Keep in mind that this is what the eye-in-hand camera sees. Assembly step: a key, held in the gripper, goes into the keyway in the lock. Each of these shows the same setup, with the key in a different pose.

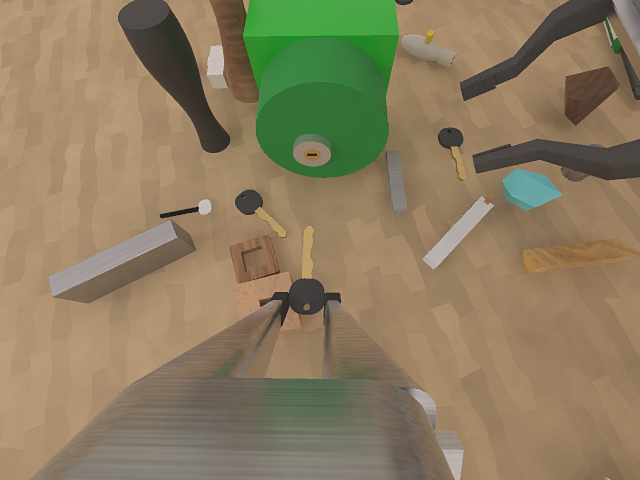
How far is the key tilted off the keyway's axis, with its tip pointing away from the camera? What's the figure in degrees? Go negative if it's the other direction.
0
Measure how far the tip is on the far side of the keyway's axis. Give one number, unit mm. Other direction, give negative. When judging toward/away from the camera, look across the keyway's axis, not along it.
0.0
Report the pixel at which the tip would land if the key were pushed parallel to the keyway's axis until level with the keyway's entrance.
[312, 154]
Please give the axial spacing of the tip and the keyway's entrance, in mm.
55.5

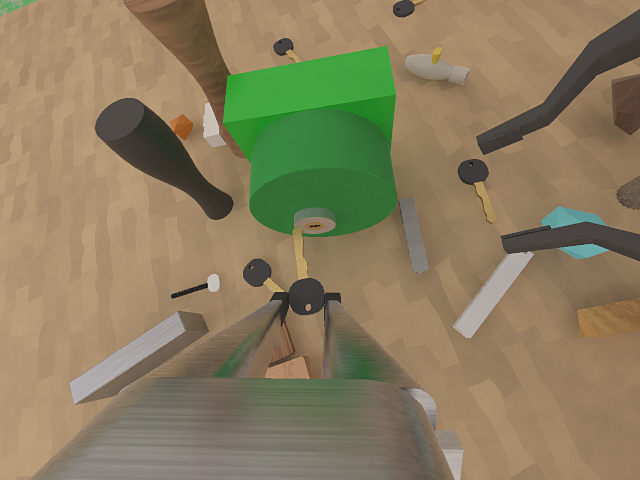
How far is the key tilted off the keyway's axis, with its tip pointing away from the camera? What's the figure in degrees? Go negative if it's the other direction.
-1
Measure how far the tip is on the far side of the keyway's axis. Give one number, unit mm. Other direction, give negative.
-3.6
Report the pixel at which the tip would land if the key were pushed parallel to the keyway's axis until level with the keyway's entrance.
[297, 224]
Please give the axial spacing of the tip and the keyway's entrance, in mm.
1.7

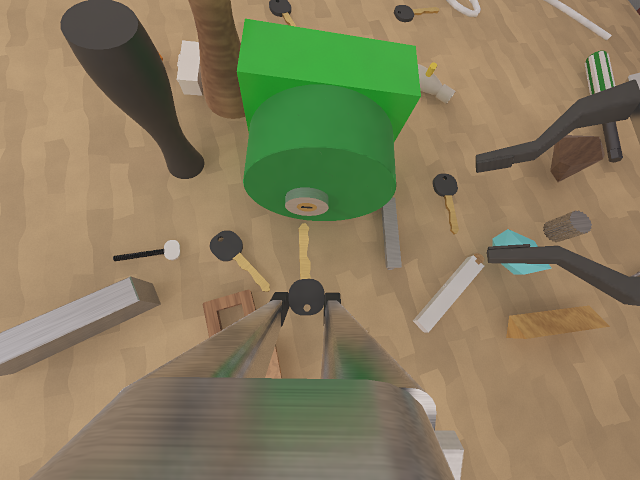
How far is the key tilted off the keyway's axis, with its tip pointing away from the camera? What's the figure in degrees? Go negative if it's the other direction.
-4
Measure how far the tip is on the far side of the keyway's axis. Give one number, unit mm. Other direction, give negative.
+0.6
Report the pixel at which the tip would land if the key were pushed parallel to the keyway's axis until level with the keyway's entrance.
[304, 207]
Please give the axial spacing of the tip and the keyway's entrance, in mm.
10.7

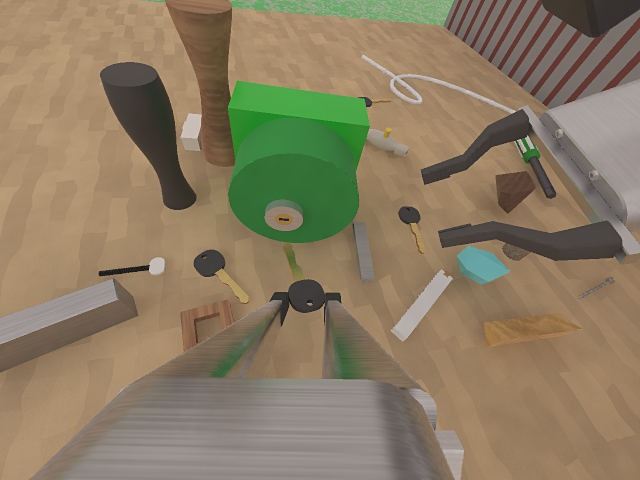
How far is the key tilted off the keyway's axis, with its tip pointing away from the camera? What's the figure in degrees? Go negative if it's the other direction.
+12
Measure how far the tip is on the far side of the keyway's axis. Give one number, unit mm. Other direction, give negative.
+4.7
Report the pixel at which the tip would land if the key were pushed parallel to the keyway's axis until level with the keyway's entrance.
[287, 224]
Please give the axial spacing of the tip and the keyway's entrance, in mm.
17.7

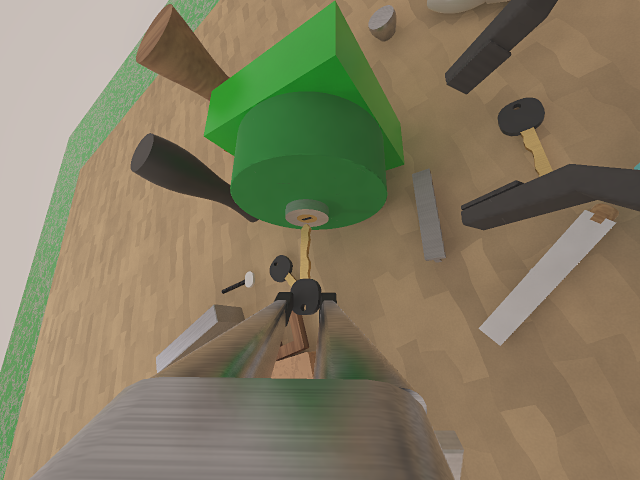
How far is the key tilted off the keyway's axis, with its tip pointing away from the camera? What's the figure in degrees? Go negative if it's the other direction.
-3
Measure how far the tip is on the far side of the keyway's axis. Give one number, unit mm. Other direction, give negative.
+1.2
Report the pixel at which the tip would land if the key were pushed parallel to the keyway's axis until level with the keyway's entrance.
[306, 219]
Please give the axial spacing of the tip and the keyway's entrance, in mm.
3.5

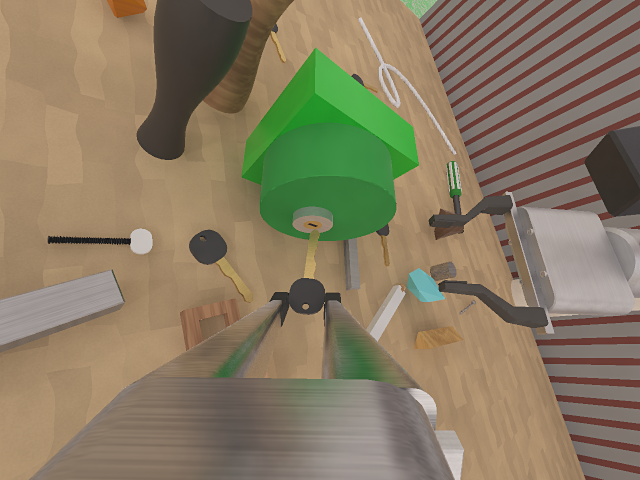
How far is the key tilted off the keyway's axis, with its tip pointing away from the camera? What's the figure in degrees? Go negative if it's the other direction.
+5
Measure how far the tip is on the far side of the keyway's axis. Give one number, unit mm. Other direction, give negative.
-2.5
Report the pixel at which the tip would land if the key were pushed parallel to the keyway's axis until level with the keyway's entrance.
[315, 223]
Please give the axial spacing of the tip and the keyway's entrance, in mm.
4.9
